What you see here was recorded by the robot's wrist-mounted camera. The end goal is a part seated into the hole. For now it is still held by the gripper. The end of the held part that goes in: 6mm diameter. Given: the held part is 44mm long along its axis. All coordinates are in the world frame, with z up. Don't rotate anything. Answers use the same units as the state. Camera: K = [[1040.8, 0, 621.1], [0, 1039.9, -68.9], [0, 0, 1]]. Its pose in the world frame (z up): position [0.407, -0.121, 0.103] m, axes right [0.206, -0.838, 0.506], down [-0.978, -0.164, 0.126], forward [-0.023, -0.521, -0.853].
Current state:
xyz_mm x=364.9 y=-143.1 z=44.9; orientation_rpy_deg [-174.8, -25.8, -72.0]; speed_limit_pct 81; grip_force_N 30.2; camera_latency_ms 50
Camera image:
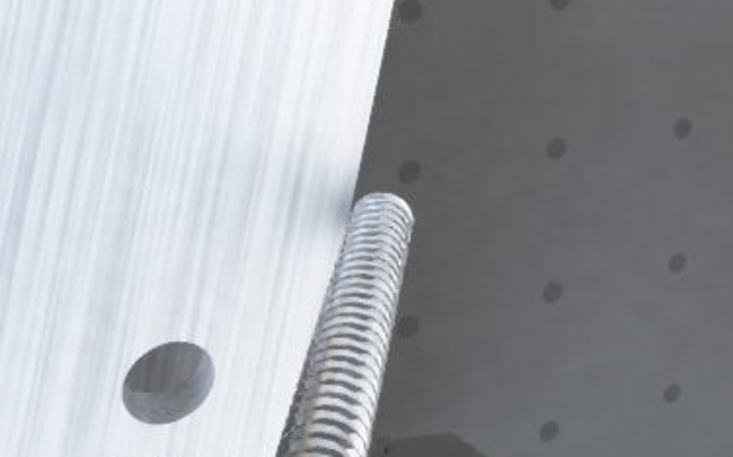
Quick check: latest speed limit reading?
81%
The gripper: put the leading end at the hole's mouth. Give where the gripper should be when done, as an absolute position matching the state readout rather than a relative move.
x=349.1 y=-127.3 z=43.6
